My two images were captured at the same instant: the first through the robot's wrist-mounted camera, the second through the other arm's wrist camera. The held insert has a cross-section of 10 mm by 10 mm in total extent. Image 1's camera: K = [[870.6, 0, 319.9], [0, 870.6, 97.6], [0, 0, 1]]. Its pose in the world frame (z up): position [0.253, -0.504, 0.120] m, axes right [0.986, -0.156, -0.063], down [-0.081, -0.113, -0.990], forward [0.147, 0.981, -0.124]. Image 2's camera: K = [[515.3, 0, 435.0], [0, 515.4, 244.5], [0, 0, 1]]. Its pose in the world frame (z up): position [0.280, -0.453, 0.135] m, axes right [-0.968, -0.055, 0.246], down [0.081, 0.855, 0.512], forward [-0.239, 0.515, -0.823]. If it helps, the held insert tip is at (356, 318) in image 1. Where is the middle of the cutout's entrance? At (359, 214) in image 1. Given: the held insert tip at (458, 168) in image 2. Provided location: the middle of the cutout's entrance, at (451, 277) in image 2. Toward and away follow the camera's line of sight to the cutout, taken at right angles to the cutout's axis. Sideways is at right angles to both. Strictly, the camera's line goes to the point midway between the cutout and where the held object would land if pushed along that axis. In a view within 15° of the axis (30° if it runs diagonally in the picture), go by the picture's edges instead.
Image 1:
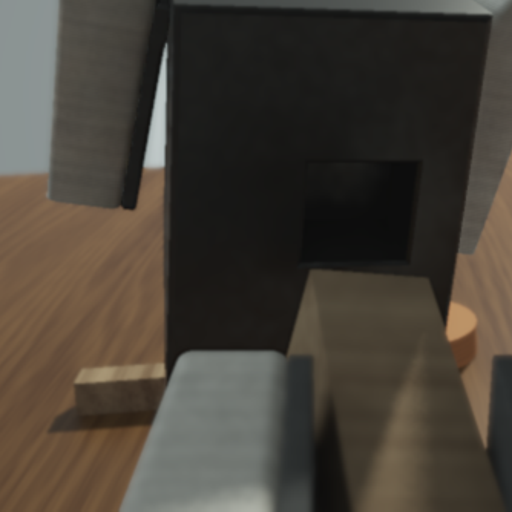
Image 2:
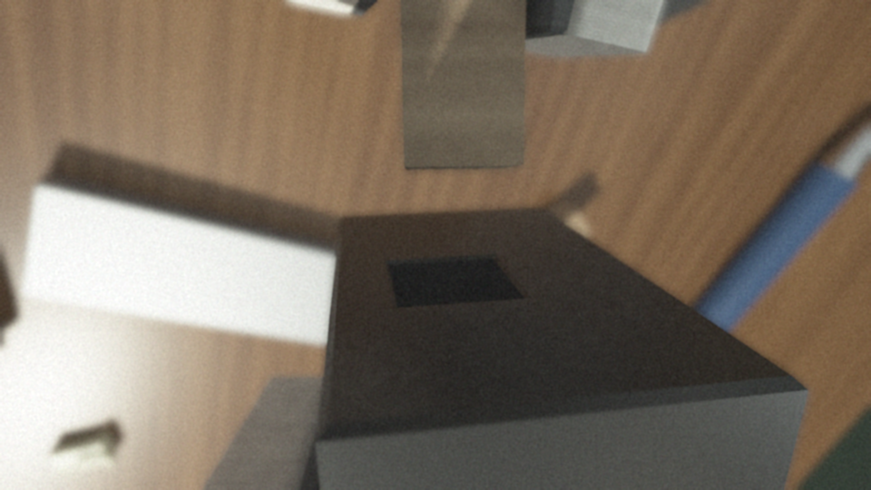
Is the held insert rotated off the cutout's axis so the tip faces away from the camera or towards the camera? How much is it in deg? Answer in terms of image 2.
Towards, 12°
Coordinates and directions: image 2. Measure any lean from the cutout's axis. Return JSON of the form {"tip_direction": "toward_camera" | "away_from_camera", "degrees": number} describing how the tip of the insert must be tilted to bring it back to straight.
{"tip_direction": "away_from_camera", "degrees": 12}
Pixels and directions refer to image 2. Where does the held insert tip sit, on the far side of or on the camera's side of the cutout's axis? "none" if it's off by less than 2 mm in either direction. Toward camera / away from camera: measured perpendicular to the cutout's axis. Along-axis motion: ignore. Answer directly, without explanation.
Far side
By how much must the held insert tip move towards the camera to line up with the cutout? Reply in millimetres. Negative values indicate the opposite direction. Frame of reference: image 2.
5.5
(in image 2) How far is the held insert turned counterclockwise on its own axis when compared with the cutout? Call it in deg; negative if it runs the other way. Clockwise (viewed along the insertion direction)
-6
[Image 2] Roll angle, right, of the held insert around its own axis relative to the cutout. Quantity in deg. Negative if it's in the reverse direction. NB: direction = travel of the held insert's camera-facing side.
-6
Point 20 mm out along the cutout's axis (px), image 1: (420, 347)
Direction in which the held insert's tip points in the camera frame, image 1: [-0.13, -0.52, 0.84]
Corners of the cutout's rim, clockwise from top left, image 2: (388, 261), (493, 255), (526, 296), (397, 306)
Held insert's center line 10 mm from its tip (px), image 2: (457, 55)
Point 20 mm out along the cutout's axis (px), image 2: (451, 27)
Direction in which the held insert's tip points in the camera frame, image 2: [0.01, 0.99, 0.11]
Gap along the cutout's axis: 8.5 mm
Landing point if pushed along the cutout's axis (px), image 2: (458, 256)
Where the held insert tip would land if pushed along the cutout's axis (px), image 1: (337, 265)
